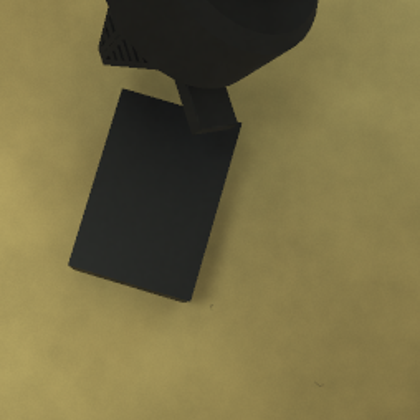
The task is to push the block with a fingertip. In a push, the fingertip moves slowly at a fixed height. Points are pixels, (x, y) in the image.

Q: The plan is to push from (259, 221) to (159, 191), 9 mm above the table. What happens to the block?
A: It slides, and turns counterclockwise by about 20° (seen from above).
